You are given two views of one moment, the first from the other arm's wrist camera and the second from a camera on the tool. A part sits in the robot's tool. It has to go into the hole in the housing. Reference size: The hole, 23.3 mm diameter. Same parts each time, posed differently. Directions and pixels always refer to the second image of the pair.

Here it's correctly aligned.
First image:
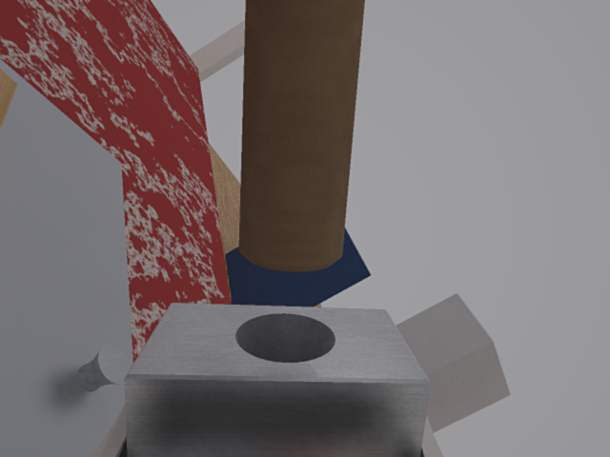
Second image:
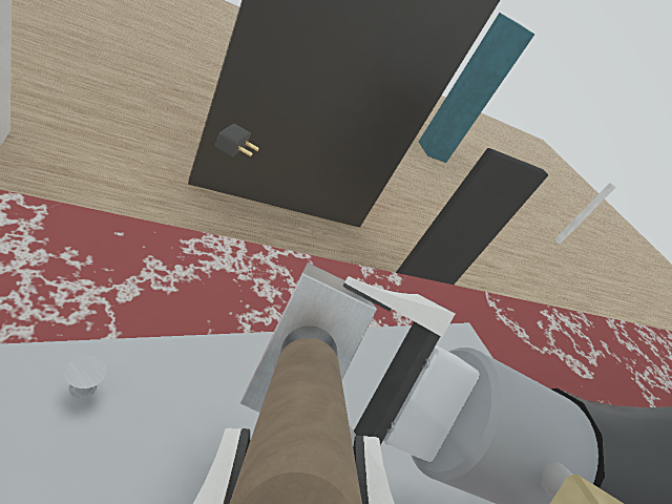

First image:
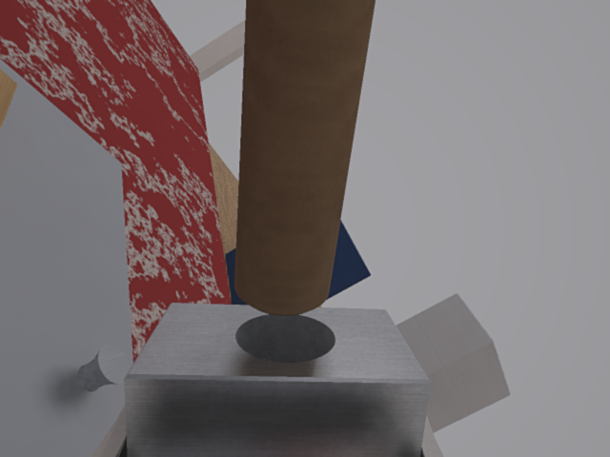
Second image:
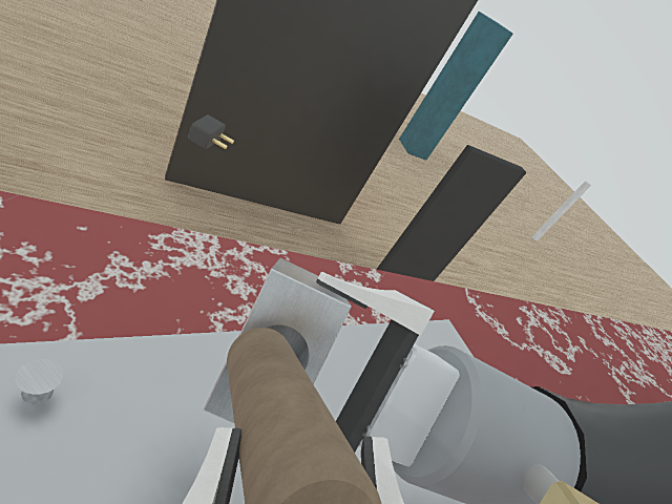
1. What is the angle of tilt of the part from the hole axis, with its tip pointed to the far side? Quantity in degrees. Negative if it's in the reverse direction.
-1
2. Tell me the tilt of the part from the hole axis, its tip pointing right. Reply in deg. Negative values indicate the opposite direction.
-12
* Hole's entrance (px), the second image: [278, 355]
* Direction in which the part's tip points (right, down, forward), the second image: [-0.28, -0.10, 0.96]

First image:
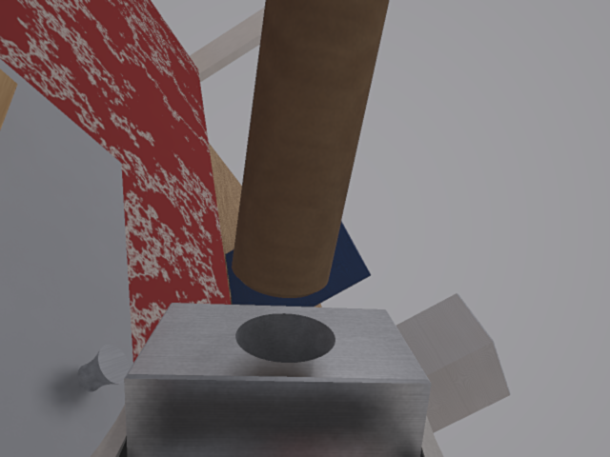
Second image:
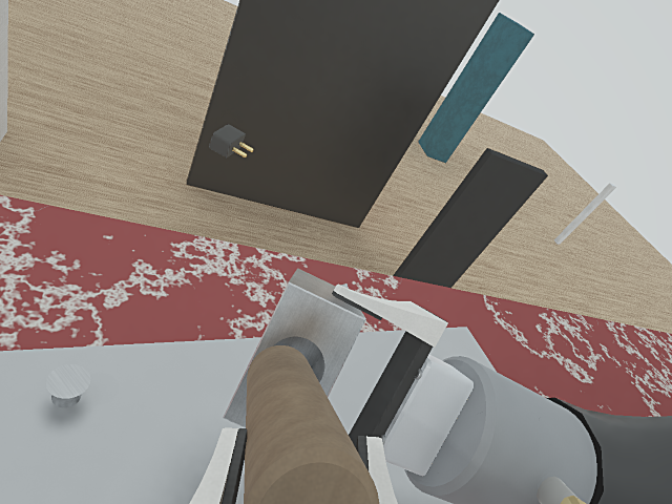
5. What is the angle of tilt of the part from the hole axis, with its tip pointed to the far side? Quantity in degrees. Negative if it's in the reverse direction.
4
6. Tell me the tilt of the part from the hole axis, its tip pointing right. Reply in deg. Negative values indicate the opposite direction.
-8
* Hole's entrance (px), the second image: [295, 366]
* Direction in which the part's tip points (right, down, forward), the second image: [-0.19, 0.01, 0.98]

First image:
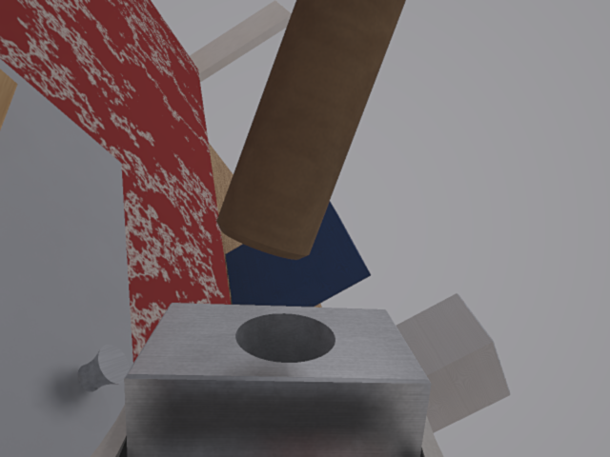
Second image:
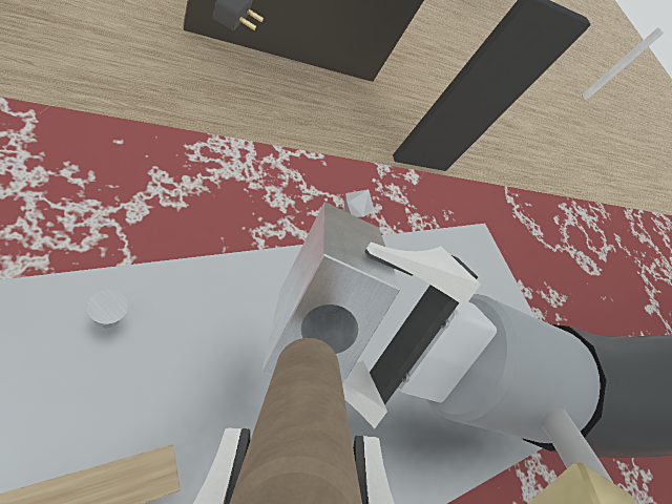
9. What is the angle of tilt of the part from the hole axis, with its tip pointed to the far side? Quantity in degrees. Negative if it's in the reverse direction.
19
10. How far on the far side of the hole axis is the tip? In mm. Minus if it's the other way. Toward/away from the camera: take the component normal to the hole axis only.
4
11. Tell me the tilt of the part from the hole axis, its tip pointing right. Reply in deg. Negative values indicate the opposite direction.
-1
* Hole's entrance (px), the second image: [329, 330]
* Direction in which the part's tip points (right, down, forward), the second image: [-0.04, -0.03, 1.00]

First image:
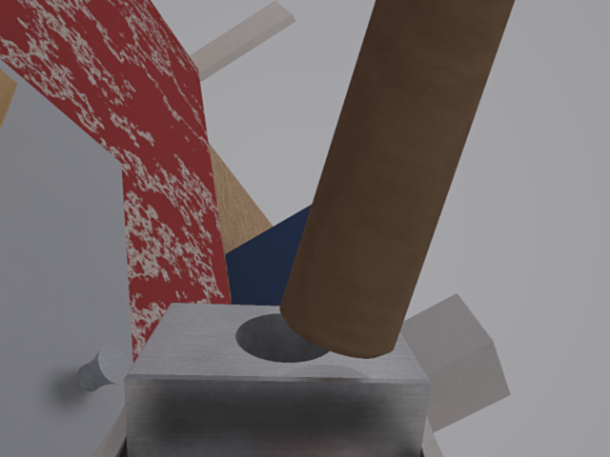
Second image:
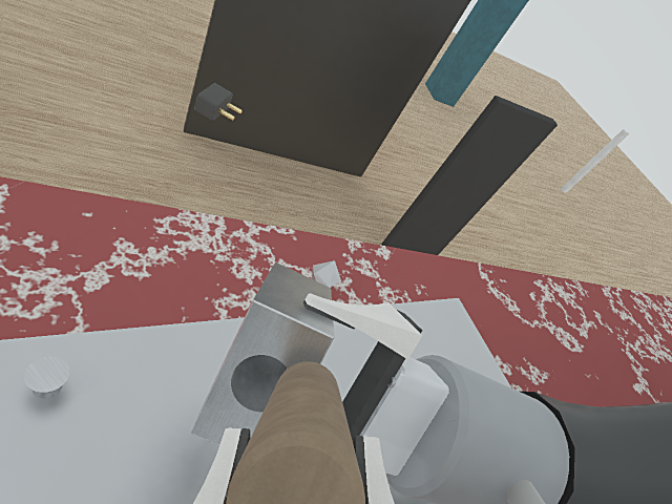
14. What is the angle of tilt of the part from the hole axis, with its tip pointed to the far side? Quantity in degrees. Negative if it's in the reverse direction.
15
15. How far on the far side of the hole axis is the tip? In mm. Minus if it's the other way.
-4
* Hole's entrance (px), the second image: [261, 383]
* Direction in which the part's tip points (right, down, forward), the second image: [-0.04, 0.11, 0.99]
